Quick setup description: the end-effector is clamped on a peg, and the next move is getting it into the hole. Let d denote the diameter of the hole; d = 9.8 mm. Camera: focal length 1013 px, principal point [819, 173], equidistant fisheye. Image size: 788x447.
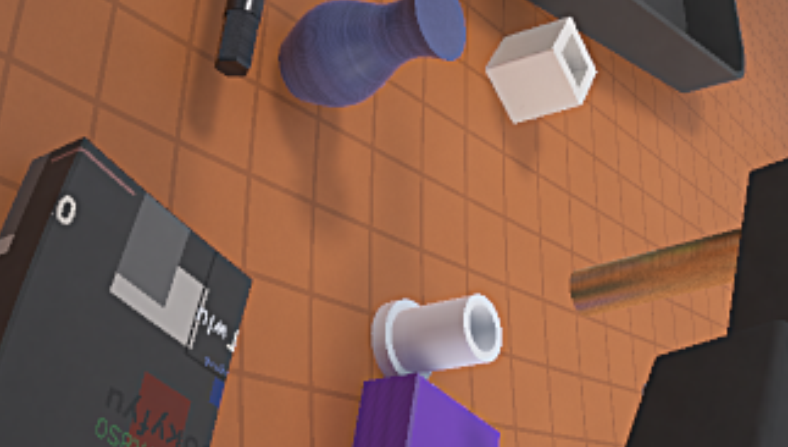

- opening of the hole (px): [483, 328]
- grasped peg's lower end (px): [581, 293]
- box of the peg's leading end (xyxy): [569, 270, 593, 316]
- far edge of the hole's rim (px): [495, 325]
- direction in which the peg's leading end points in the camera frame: [-0.94, 0.25, 0.21]
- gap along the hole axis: 24.6 mm
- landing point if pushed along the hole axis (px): [473, 314]
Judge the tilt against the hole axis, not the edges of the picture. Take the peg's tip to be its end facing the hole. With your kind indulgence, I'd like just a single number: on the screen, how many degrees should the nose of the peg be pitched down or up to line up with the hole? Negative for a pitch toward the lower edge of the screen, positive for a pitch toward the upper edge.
+2°
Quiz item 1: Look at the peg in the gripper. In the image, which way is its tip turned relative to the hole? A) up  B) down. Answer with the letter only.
B
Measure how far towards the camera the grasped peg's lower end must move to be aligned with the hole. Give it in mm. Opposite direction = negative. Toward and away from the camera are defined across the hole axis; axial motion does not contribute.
-2.5
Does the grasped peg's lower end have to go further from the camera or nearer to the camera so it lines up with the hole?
further
